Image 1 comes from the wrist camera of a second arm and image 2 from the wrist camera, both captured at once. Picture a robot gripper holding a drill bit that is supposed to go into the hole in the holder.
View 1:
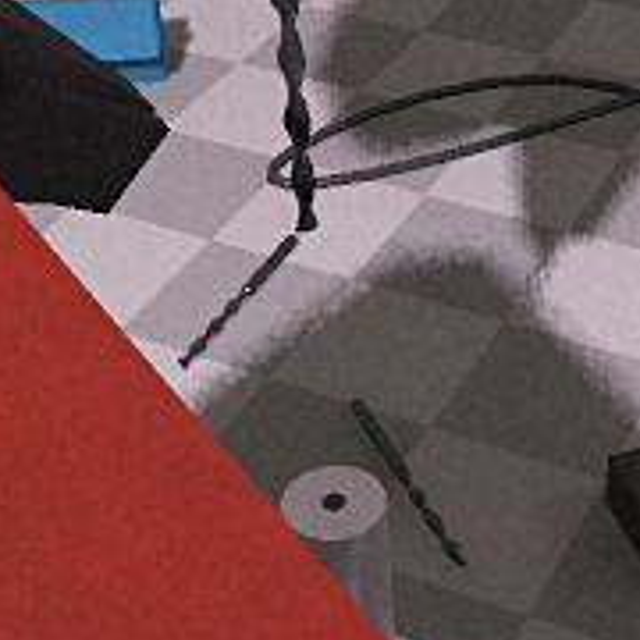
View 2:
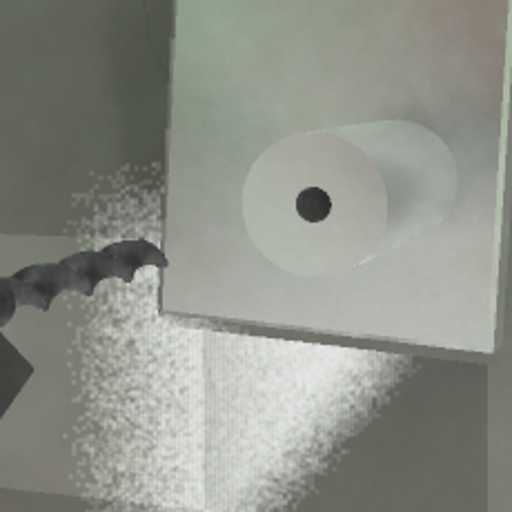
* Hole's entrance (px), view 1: (333, 502)
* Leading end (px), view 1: (306, 228)
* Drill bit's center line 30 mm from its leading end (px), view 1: (286, 11)
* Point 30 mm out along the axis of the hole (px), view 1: (319, 346)
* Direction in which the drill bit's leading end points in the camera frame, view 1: [0.00, 0.75, 0.66]
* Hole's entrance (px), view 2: (313, 204)
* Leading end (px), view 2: (151, 253)
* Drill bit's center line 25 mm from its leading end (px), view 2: (29, 291)
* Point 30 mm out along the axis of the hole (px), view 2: (232, 229)
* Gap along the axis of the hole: 49.9 mm
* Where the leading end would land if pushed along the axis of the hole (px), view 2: (306, 206)
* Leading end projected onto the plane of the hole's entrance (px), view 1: (332, 505)

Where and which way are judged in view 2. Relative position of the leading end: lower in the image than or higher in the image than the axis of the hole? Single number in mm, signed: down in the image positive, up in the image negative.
0.2

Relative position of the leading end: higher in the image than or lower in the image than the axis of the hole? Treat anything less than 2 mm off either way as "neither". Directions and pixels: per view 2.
neither

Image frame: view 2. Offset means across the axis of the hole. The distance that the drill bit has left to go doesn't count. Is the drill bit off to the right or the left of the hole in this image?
The left

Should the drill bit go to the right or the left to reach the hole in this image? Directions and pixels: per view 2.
The right
